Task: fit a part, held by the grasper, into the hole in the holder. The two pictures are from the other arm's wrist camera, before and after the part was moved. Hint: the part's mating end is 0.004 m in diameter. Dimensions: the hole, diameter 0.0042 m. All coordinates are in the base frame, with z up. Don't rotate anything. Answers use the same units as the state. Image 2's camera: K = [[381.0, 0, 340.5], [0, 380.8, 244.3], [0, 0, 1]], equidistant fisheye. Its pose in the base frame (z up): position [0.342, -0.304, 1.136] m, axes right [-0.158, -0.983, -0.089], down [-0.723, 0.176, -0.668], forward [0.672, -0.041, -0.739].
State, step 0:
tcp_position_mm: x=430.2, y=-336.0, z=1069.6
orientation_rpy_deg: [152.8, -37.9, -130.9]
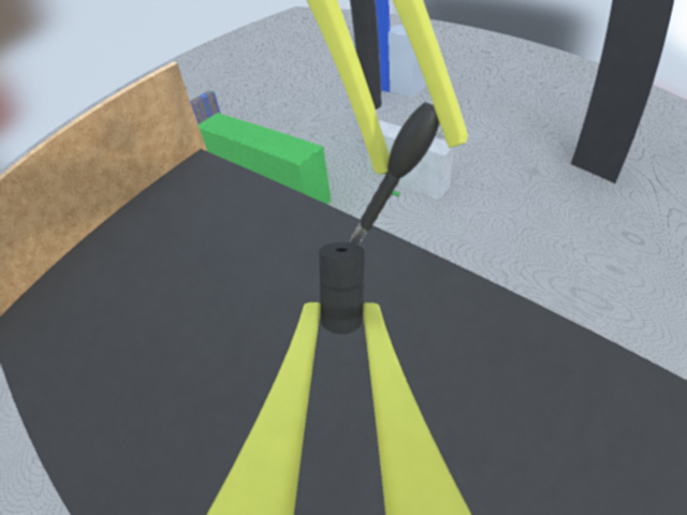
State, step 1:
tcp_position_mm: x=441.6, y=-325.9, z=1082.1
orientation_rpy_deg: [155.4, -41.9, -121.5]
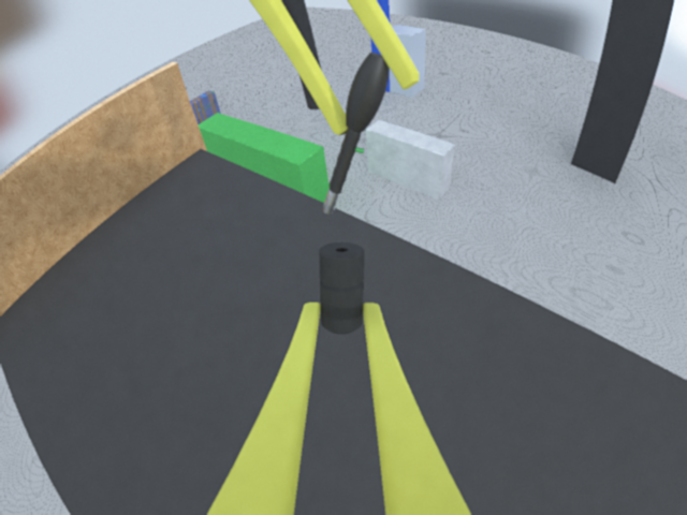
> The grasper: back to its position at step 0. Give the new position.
x=430.2, y=-336.0, z=1069.6
